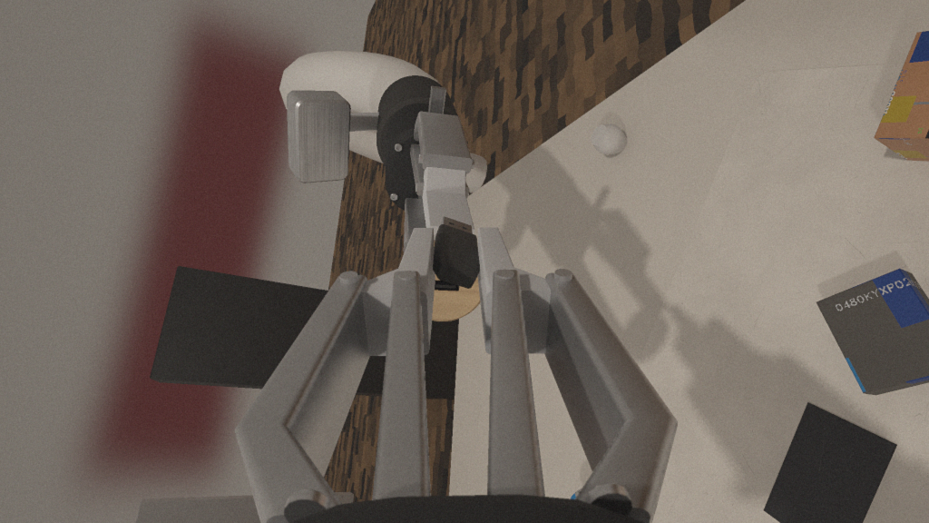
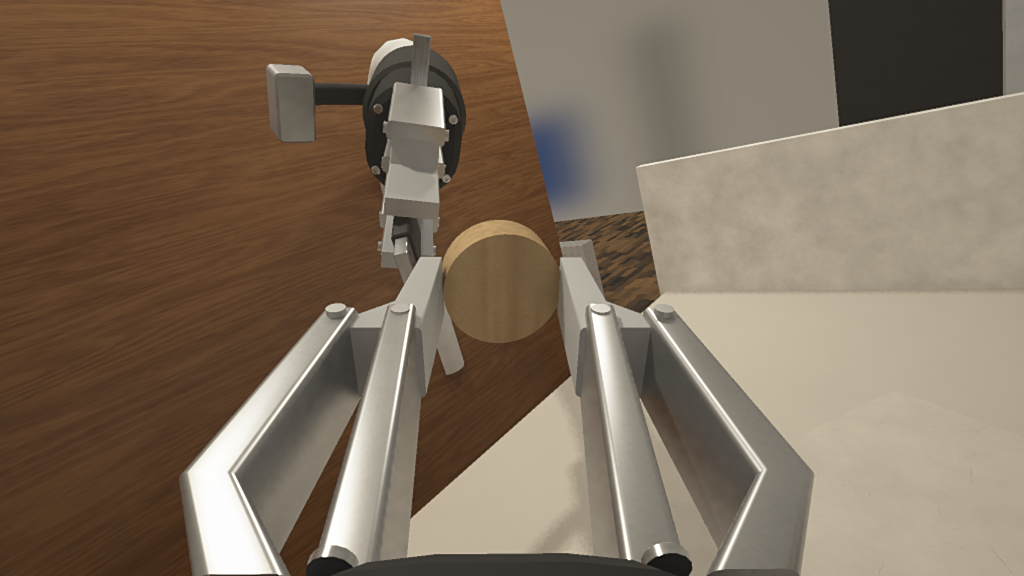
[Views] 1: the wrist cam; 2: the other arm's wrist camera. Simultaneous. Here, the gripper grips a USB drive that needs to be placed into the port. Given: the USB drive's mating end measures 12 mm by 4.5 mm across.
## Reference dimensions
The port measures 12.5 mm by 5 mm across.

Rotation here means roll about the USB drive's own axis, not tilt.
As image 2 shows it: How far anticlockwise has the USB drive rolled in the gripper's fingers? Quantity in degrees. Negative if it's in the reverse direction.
20
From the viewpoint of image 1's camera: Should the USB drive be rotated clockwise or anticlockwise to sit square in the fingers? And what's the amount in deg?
Anticlockwise, 20°
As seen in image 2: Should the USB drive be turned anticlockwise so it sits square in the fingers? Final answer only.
No
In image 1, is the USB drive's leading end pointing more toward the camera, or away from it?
Away
